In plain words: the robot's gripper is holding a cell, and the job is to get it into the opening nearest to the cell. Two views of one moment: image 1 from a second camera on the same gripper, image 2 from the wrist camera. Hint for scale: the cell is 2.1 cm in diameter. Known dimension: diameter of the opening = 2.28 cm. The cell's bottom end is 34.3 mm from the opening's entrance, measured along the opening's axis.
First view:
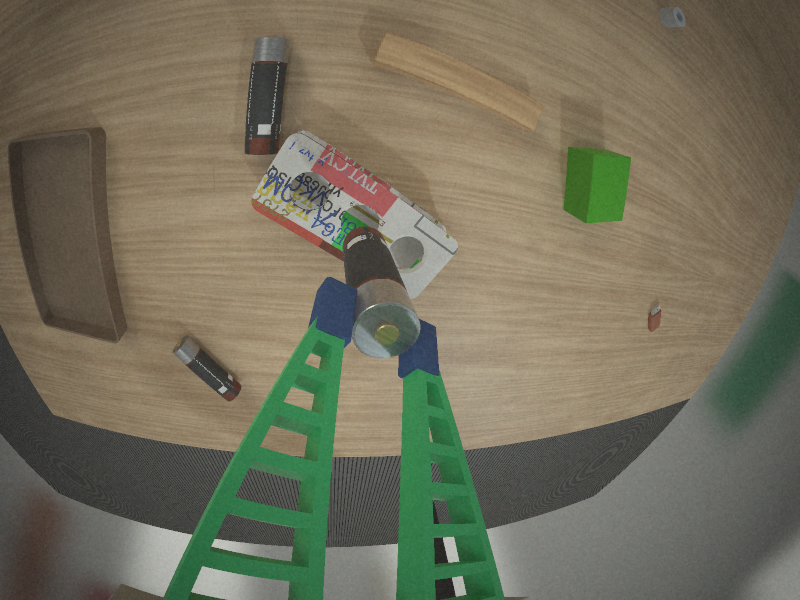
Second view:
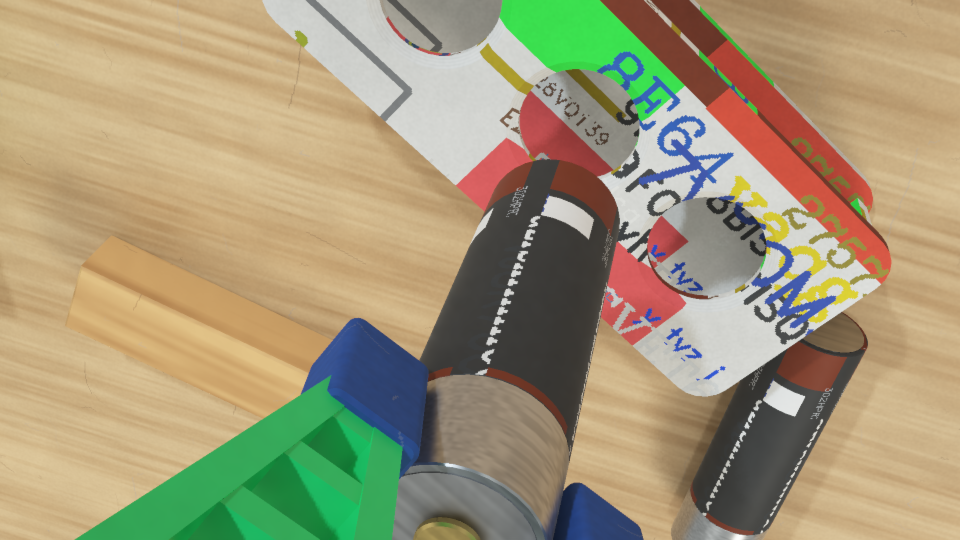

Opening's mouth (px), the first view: (360, 224)
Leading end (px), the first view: (364, 246)
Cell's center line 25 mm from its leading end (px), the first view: (369, 268)
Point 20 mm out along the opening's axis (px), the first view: (362, 236)
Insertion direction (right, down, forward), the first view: [-0.14, -0.55, 0.82]
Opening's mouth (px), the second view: (577, 130)
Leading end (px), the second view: (553, 217)
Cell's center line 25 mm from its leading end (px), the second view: (525, 304)
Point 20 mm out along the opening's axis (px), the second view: (565, 176)
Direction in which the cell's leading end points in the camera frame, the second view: [0.21, -0.52, 0.82]
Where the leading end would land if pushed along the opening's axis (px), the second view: (576, 133)
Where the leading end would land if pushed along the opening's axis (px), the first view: (360, 223)
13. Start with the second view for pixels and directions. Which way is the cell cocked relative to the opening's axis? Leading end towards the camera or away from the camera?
Towards
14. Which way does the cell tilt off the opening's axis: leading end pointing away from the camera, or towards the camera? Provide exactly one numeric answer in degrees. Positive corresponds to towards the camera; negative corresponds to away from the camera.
2
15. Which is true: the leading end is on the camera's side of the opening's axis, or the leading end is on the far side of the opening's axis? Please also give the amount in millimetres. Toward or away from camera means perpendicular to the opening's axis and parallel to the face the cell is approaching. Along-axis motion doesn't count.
0.5 mm to the far side
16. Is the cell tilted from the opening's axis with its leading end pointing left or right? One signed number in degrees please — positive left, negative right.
-1
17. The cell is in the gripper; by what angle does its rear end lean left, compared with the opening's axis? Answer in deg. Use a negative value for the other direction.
1
